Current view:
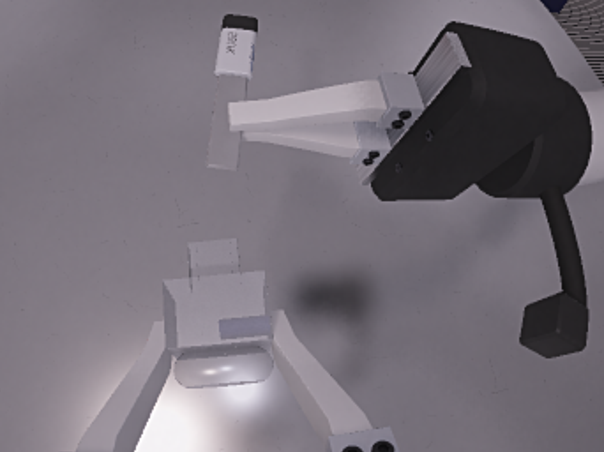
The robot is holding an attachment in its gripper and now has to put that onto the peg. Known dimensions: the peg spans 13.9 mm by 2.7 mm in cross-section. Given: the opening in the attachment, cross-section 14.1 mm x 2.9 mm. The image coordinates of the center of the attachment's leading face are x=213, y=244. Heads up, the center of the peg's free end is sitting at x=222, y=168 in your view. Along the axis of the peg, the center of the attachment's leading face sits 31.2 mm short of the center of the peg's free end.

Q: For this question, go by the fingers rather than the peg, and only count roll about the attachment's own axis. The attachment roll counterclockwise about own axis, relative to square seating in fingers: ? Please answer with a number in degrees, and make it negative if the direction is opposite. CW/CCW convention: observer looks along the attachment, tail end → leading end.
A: 0

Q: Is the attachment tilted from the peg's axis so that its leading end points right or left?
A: left

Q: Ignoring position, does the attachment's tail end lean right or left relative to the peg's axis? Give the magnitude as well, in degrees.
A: 10° right

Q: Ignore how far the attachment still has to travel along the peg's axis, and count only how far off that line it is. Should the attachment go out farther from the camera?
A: No

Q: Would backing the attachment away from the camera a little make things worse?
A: Yes

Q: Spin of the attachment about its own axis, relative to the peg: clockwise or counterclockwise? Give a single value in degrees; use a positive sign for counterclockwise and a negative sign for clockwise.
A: +7

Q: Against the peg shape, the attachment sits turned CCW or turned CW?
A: CCW

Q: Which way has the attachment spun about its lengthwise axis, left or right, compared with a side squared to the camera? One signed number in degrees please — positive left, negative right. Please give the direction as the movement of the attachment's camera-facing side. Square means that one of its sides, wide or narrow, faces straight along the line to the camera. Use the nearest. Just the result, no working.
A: +3

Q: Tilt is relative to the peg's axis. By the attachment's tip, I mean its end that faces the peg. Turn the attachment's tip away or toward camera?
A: toward

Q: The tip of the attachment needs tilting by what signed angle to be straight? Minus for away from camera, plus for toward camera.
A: +8°
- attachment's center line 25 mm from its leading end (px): x=217, y=302
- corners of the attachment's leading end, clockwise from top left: x=187, y=242, x=237, y=237, x=237, y=246, x=190, y=250
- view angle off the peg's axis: 64°
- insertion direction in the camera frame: [0.10, -0.97, 0.23]
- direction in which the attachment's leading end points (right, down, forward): [-0.09, -0.93, 0.35]
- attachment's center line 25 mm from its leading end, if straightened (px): x=206, y=304
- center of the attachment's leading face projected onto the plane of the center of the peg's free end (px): x=221, y=175
